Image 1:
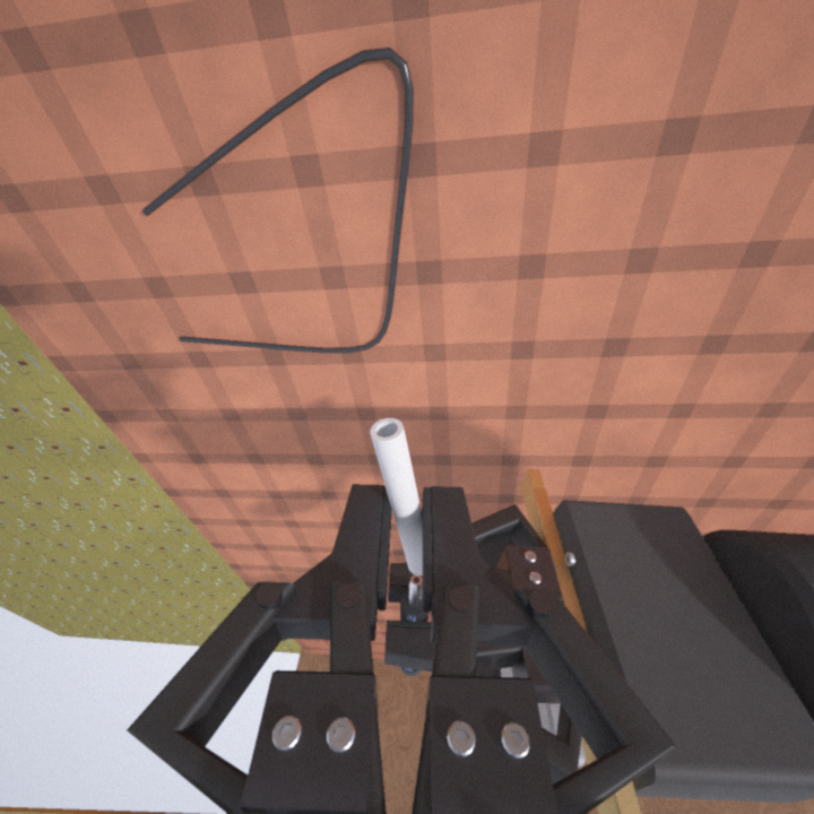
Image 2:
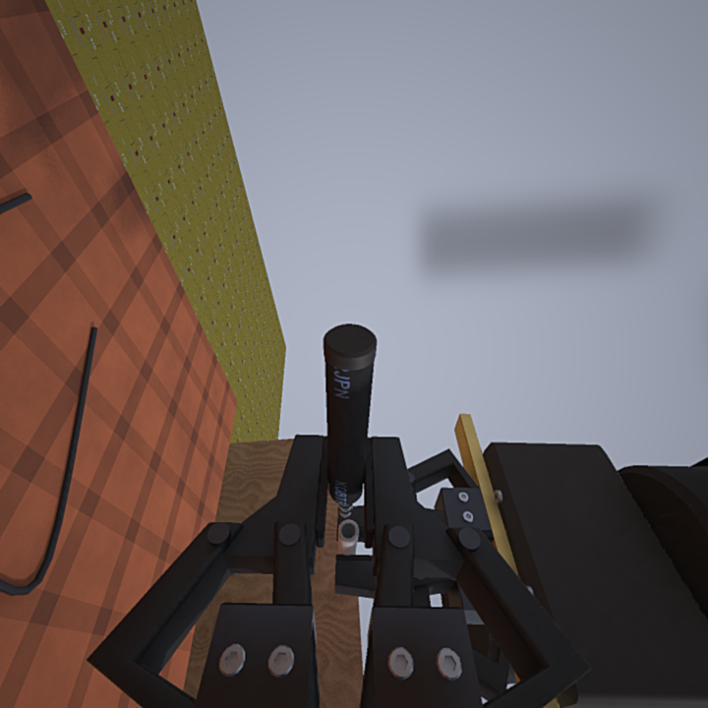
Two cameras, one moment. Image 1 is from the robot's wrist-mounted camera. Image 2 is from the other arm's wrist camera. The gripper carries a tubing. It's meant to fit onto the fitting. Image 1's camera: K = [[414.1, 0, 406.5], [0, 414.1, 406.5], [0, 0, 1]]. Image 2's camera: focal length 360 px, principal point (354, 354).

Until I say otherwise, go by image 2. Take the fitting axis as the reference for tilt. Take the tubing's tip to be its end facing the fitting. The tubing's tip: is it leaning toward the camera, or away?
toward
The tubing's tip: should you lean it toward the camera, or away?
away
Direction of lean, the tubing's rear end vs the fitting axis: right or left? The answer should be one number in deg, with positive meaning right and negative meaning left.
0
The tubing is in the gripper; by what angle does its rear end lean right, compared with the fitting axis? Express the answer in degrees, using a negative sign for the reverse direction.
0
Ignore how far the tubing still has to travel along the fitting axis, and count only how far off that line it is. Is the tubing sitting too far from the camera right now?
No
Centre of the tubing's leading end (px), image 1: (420, 564)
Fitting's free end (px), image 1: (416, 579)
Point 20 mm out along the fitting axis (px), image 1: (418, 543)
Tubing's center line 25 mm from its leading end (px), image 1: (407, 511)
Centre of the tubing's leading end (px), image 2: (348, 530)
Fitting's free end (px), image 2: (345, 512)
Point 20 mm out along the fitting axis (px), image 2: (344, 539)
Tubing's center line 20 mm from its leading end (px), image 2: (347, 544)
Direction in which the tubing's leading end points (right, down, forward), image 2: [0.03, -0.64, -0.77]
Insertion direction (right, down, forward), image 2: [0.03, -0.76, -0.65]
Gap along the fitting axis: 11.3 mm
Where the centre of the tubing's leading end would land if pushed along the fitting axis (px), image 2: (349, 514)
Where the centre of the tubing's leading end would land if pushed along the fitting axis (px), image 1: (419, 583)
